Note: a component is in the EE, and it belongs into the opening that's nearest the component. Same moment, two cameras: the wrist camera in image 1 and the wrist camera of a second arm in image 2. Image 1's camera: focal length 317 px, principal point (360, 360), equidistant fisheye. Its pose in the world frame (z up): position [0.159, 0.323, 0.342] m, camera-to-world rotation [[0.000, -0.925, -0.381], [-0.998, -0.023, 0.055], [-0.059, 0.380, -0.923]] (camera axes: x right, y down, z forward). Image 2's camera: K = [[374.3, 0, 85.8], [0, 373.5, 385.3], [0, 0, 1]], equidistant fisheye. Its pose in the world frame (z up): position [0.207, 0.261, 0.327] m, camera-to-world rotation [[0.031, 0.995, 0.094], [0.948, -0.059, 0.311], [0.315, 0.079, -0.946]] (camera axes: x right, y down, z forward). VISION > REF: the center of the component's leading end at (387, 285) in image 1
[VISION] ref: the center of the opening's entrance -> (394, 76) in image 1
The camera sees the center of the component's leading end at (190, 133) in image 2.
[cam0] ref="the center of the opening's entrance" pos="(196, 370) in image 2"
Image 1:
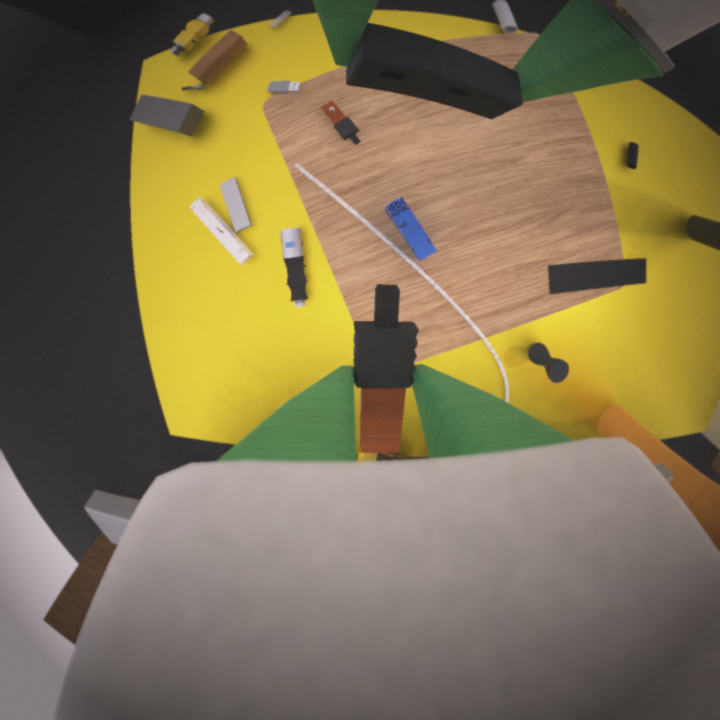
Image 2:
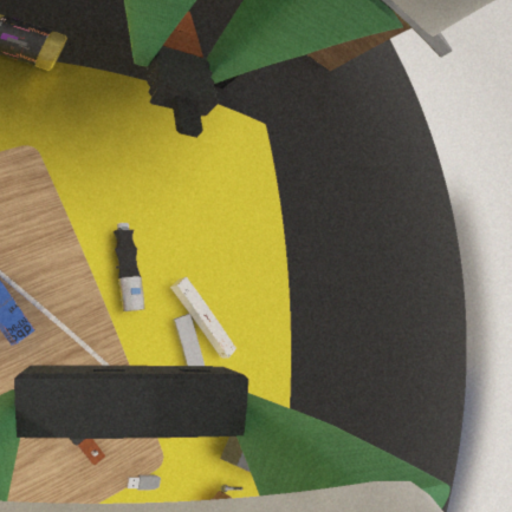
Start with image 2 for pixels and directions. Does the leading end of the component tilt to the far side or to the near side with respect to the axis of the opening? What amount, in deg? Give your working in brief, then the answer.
Leading end at (190, 133)
30 mm back along its center line: (177, 64)
If it were straight, that would be at (181, 57)
The difference has a component of 5.9 px to the far side
At about 1.8 px/mm, that's 5.9 / 1.8 = 3.3 mm
Its back end leans asin(3.3 / 30) = 6° that way, so its leading end points to the near side
=> near side, 6°
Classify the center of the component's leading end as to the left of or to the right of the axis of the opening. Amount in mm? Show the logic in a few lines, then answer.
Leading end at (190, 133), opening at (196, 370)
Gap along the axis ≈ 68.1 mm
Pushed straight in, it lands at (195, 368)
Its miss has a component of 0.7 px left
Scale that way ≈ 3.7 px/mm
Offset = 0.7 / 3.7 = 0.2 mm
=> left, 0.2 mm
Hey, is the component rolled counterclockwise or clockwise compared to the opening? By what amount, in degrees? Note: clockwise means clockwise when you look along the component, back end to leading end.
counterclockwise, 14°
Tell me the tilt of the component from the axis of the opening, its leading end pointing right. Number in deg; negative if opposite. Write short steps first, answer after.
Leading end at (190, 133)
30 mm back along its center line: (177, 64)
If it were straight, that would be at (181, 57)
The difference has a component of 5.2 px left
At about 3.16 px/mm, that's 5.2 / 3.16 = 1.6 mm
Its back end leans asin(1.6 / 30) = 3° that way, so its leading end points right
=> +3
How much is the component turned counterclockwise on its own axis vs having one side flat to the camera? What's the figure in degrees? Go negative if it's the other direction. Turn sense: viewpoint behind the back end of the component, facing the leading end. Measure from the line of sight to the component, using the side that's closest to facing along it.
+32
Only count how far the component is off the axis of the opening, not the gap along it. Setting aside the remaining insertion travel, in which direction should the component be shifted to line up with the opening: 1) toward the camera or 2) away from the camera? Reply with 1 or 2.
1
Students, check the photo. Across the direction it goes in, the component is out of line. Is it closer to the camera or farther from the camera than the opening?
Farther
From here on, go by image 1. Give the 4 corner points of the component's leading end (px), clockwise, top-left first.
(377, 284), (396, 284), (398, 286), (378, 285)
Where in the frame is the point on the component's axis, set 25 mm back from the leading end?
(383, 361)
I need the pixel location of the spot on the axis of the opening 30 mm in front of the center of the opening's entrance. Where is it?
(395, 158)
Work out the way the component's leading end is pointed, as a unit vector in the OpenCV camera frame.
[0.02, -0.91, -0.41]
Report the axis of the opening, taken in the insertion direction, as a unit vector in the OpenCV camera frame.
[0.01, -0.95, -0.30]
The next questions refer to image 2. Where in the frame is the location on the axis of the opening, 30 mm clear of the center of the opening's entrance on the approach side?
(197, 256)
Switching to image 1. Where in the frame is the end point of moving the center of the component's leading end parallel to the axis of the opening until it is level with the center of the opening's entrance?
(387, 80)
